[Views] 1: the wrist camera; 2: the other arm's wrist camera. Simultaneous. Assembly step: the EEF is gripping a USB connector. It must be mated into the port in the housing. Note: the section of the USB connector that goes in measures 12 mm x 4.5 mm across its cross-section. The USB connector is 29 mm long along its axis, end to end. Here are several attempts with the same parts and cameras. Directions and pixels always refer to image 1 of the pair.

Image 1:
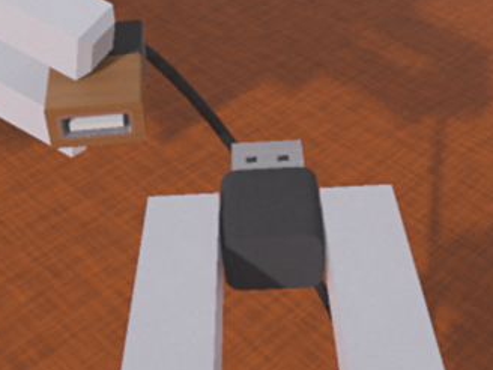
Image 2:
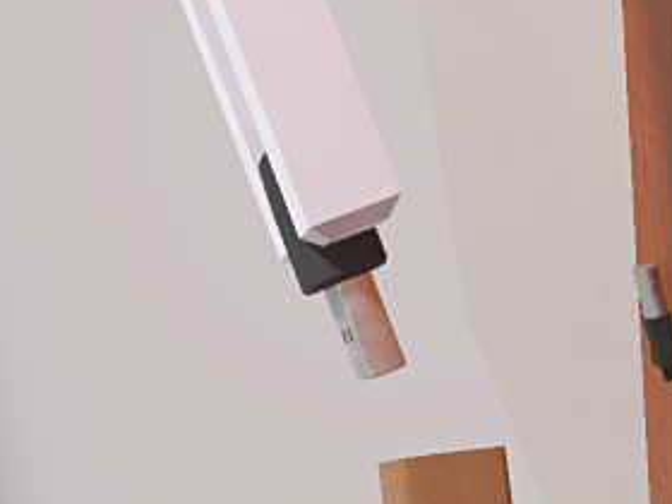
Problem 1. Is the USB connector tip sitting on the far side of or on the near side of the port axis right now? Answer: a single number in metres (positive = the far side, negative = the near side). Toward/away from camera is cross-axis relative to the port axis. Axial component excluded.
-0.0019

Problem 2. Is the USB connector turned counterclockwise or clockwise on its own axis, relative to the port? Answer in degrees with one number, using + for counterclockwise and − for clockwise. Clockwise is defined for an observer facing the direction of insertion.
1

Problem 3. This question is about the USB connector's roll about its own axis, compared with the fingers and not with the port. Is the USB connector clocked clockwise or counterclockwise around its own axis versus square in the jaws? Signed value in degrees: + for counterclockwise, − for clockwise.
0

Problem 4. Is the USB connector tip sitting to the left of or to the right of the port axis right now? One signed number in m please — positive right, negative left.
0.0300

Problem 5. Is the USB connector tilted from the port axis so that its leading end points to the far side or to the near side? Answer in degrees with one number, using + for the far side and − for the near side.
16

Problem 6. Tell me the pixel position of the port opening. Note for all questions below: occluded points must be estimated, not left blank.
(95, 125)

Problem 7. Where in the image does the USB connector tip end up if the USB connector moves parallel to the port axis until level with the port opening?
(260, 108)

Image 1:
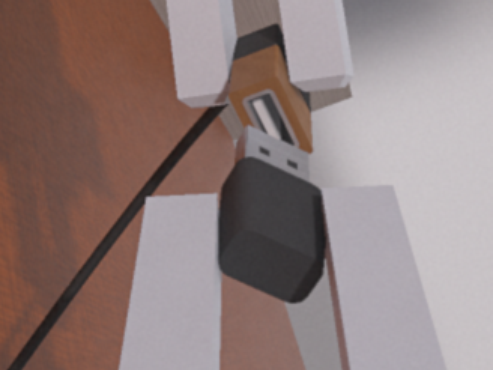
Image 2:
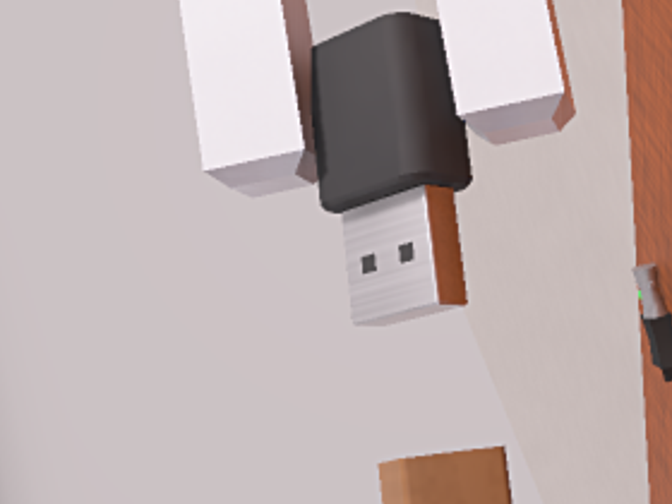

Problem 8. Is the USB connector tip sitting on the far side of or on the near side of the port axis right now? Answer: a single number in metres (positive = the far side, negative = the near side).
-0.0033

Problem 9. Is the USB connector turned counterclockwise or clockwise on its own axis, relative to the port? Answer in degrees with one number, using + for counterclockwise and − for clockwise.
38

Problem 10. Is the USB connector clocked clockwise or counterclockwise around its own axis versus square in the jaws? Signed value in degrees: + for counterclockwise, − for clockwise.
-31

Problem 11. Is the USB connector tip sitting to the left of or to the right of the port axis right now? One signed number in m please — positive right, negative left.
0.0003

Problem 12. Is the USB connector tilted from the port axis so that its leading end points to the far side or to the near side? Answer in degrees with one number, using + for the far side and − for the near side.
-2

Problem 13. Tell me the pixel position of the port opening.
(271, 123)

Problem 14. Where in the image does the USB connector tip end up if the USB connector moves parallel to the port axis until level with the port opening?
(273, 108)

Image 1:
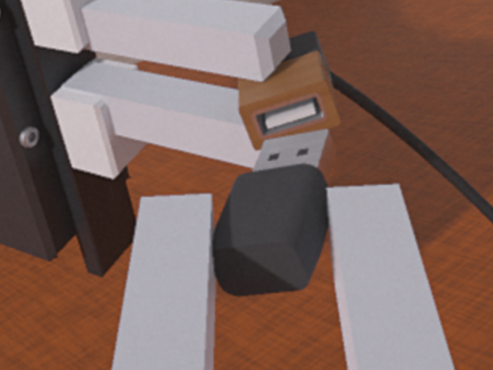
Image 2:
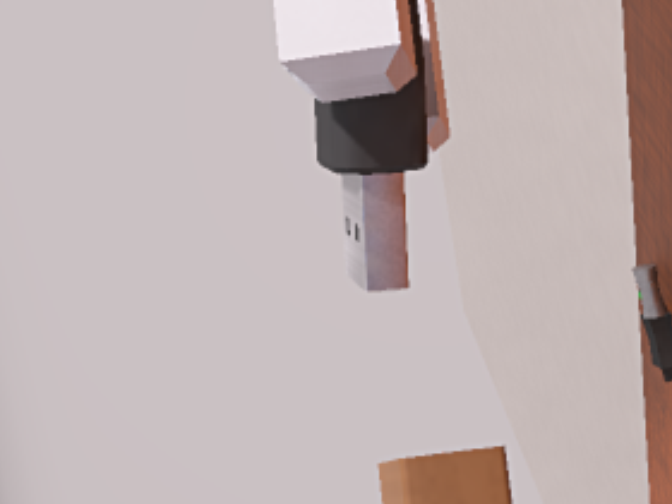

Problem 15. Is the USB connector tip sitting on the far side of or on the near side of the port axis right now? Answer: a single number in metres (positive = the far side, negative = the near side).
-0.0043

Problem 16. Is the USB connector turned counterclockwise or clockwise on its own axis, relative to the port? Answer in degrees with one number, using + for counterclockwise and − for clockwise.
3

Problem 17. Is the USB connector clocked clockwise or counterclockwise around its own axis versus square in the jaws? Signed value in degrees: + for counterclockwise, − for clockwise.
20

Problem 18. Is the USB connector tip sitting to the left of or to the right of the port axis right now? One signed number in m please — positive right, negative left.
0.0014

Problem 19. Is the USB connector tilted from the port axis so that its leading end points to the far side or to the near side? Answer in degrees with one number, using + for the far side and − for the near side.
-6

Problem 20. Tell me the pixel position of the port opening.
(289, 116)

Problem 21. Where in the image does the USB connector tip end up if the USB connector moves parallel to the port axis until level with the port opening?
(294, 95)
